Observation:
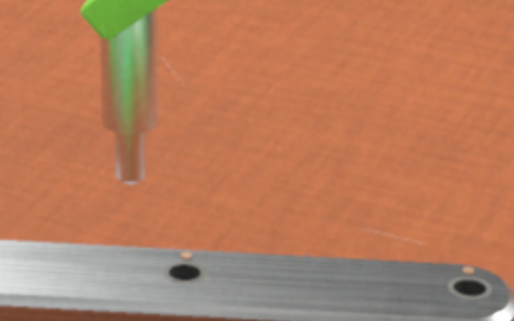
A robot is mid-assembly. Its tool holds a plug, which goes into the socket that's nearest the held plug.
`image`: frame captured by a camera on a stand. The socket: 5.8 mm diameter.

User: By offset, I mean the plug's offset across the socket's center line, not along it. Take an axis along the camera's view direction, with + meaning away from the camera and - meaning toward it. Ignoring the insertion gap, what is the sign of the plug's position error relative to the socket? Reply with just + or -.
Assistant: -
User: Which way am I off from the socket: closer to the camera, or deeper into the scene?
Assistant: Closer to the camera.
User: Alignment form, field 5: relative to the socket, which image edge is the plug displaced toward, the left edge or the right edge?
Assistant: Left edge
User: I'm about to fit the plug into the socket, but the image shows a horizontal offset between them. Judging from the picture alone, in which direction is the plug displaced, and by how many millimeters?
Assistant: Left, 9.6 mm.
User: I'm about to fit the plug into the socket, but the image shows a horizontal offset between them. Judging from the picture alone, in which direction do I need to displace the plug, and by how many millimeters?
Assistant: Right, 9.6 mm.
